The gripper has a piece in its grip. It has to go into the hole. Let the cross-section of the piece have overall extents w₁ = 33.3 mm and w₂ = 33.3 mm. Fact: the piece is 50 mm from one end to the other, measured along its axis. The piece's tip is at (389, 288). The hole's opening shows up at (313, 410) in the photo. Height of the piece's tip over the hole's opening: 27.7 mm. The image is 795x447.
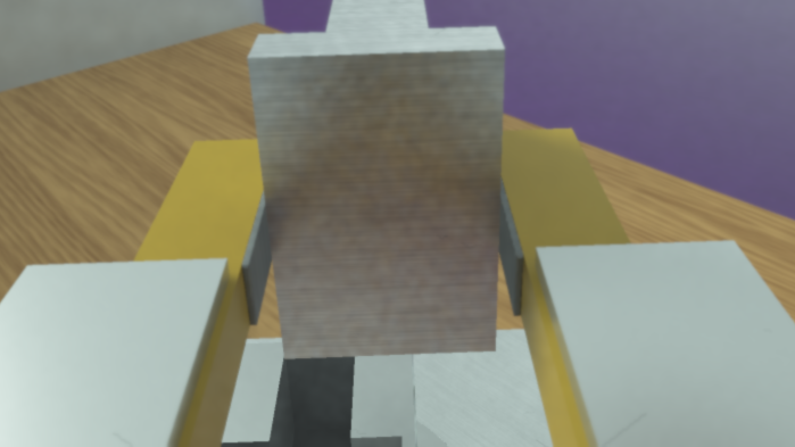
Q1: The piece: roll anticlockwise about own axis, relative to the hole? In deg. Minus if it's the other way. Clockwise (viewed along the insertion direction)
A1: 0
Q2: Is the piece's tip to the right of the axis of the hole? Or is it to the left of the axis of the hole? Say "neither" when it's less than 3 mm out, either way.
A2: Right
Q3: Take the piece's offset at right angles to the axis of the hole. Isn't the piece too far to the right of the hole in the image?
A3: Yes
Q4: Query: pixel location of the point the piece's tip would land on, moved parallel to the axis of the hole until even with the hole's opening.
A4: (394, 405)
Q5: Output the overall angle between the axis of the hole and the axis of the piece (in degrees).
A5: 0
